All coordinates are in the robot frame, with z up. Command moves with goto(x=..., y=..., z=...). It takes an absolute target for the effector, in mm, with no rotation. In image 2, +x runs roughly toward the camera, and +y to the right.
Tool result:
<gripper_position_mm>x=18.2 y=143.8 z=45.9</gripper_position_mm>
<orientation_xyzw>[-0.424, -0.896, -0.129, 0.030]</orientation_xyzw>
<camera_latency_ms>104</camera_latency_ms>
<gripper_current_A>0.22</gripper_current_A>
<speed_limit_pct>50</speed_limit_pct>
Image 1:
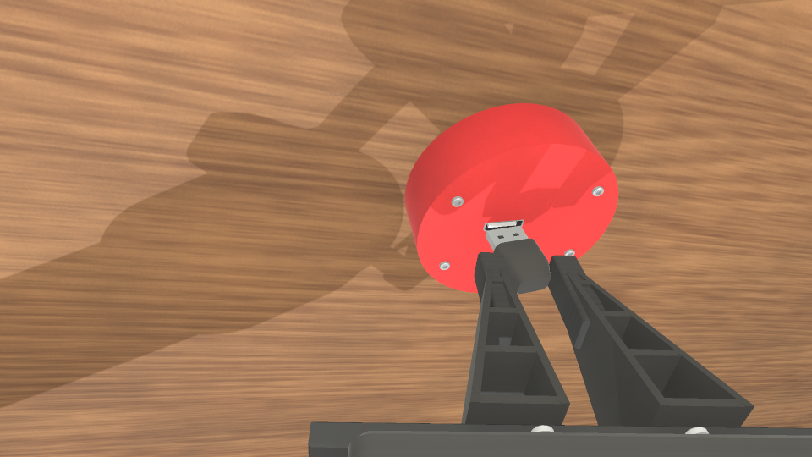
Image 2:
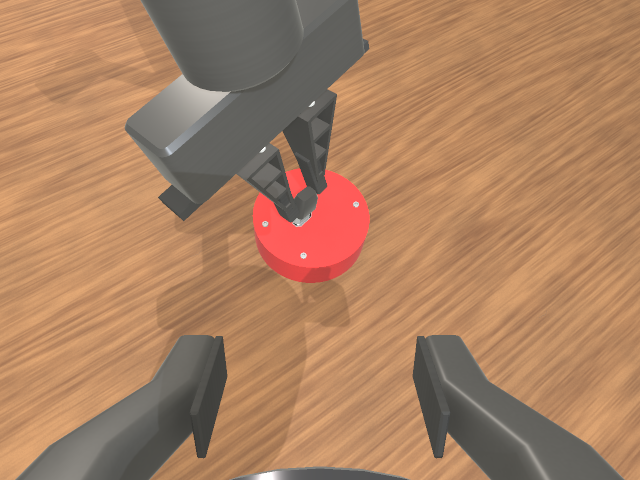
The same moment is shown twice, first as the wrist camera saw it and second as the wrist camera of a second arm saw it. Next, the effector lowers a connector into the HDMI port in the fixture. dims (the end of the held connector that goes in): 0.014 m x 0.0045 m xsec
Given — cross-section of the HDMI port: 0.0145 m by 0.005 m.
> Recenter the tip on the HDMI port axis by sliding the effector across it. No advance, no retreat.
goto(x=17.3, y=144.7, z=45.9)
